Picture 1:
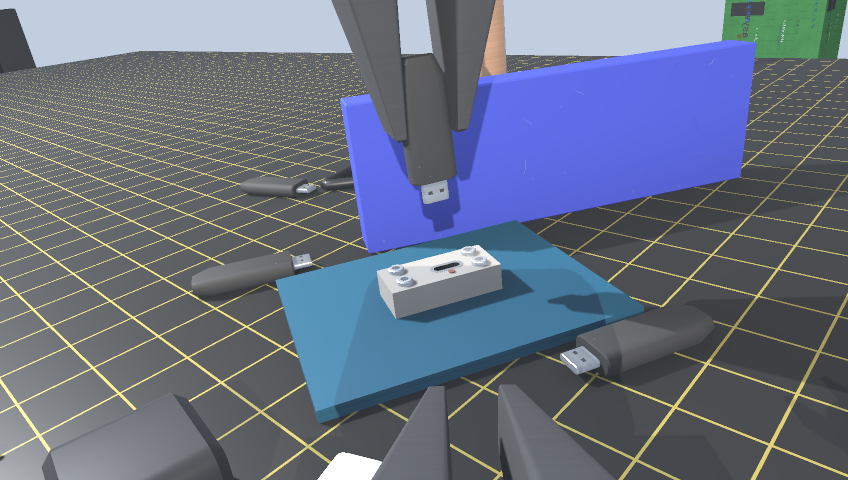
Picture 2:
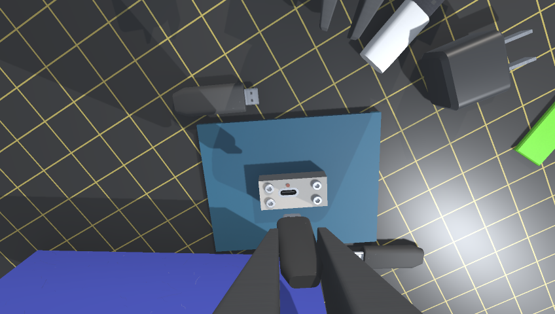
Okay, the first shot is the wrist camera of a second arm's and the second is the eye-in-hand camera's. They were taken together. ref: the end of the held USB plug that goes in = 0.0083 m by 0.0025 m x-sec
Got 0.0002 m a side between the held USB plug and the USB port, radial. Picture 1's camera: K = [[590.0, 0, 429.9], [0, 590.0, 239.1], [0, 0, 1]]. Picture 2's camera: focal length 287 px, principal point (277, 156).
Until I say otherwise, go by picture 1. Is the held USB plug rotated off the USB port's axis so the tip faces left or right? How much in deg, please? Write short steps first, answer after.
Tip at (436, 200)
30 mm back along its center line: (422, 103)
If it were straight, that would be at (426, 102)
The difference has a component of 4.0 px left
At about 3.49 px/mm, that's 4.0 / 3.49 = 1.1 mm
Its back end leans asin(1.1 / 30) = 2° that way, so its tip points right
=> Right, 2 degrees
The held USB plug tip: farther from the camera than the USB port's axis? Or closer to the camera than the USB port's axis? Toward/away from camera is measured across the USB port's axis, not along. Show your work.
Picture 1: tip at (436, 200), USB port at (446, 266)
Picture 2: tip at (291, 215), USB port at (288, 192)
Let g be the gap along the axis, d the offset away from picture 1's camera, and s the offset to the right in picture 1
s ≈ -1.1 mm
In picture 1 it looks 20.5 mm out along the axis: 0.89 g + 0.45 d = 20.5
In picture 2 it looks 10.8 mm out along the axis: 0.41 g + 0.85 d - 0.34 s = 10.8
Solving: g = 22.3 mm, d = 1.5 mm
=> Farther
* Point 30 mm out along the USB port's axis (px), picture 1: (437, 177)
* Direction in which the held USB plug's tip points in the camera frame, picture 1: [0.14, 0.90, 0.42]
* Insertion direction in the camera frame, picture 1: [0.10, 0.91, 0.41]
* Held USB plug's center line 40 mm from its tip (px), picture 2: (303, 275)
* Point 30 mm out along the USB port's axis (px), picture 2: (291, 221)
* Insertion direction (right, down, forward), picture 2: [-0.01, -0.30, 0.96]
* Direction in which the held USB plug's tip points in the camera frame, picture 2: [-0.05, -0.30, 0.95]
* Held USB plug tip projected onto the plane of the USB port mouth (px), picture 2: (289, 195)
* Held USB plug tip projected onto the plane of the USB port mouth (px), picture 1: (443, 264)
